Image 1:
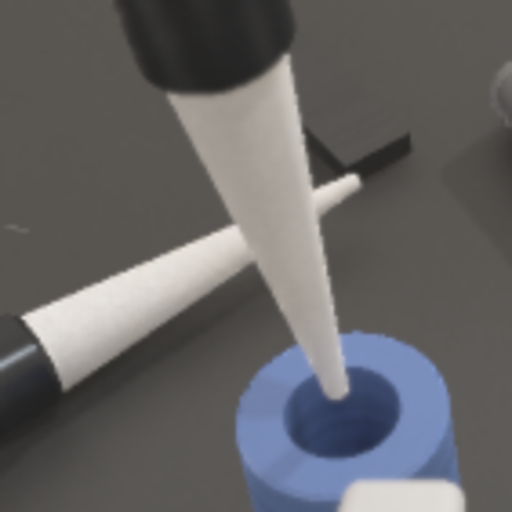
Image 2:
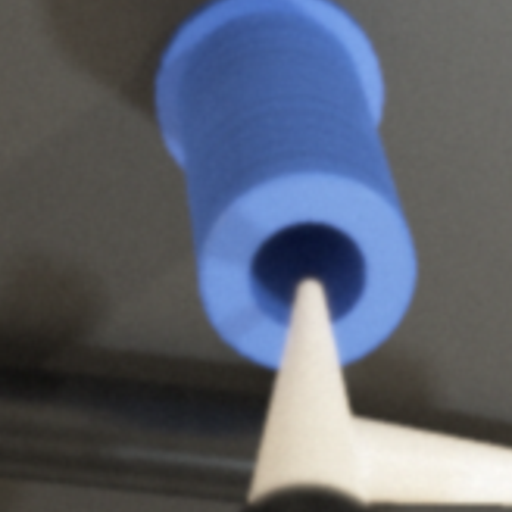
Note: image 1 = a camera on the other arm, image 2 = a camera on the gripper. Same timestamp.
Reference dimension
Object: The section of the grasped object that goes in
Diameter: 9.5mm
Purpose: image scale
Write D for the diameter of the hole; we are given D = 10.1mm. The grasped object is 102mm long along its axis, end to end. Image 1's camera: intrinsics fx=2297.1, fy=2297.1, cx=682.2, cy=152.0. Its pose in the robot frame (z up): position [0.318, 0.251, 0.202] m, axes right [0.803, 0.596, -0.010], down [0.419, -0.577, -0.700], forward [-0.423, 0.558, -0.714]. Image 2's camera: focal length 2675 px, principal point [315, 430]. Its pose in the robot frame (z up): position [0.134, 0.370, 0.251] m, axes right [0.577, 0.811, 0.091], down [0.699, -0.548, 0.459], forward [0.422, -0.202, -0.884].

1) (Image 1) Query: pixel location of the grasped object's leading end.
[336, 390]
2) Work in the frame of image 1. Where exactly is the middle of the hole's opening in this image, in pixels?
[342, 411]
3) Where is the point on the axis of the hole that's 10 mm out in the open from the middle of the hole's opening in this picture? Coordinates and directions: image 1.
[328, 337]
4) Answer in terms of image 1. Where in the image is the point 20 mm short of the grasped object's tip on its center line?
[285, 240]
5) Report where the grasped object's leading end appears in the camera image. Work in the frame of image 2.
[309, 291]
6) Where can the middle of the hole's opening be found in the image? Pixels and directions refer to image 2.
[308, 276]
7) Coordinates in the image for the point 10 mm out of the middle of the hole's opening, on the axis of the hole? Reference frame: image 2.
[318, 326]
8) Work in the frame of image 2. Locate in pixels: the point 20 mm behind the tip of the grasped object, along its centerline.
[309, 402]
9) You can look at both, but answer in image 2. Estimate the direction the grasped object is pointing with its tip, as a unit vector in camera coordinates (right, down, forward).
[0.00, -0.47, 0.88]
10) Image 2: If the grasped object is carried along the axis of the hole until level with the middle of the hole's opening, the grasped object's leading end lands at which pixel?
[306, 276]
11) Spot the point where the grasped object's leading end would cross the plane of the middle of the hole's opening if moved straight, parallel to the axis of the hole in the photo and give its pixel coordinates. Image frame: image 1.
[341, 412]
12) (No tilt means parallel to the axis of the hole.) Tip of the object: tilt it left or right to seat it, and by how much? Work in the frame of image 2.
Left by 5.3°
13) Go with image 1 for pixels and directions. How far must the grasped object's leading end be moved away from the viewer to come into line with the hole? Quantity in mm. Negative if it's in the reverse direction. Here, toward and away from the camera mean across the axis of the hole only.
+0.1
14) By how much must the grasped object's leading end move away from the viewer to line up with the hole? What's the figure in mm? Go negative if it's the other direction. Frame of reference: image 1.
+0.1
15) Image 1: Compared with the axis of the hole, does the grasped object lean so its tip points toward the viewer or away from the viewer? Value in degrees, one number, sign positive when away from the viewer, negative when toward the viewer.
+1.2
